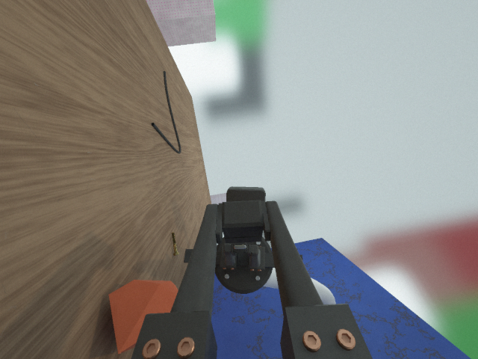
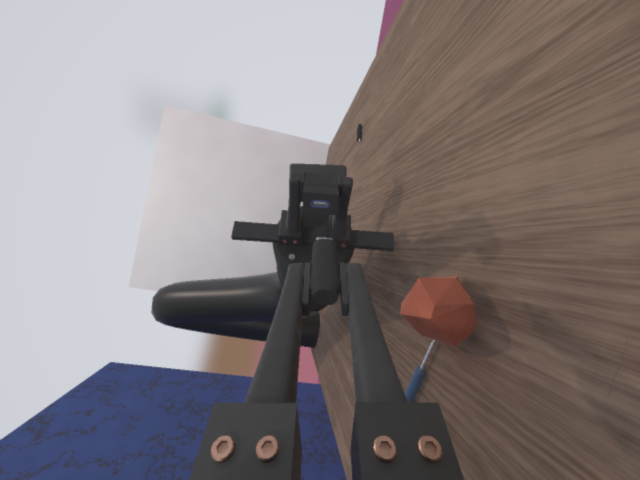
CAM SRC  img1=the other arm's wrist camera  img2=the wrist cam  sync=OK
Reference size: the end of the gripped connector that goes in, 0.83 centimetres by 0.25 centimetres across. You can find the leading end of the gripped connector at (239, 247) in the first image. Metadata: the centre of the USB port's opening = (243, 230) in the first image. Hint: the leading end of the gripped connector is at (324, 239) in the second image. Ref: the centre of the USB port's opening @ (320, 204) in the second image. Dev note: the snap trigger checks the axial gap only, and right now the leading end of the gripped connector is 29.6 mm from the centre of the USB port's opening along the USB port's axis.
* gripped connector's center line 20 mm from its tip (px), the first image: (240, 247)
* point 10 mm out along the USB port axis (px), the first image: (243, 236)
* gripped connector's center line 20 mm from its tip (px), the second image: (325, 260)
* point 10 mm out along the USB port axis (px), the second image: (319, 214)
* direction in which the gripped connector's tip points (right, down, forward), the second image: [0.00, -0.44, 0.90]
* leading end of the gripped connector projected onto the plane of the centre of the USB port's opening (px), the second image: (324, 204)
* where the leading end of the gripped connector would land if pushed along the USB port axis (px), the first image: (238, 231)
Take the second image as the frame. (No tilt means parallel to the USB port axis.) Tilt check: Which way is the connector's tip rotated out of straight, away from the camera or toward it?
The tip is rotated 16° away from the camera.
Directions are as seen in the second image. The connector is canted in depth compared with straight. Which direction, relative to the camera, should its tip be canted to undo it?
Toward the camera
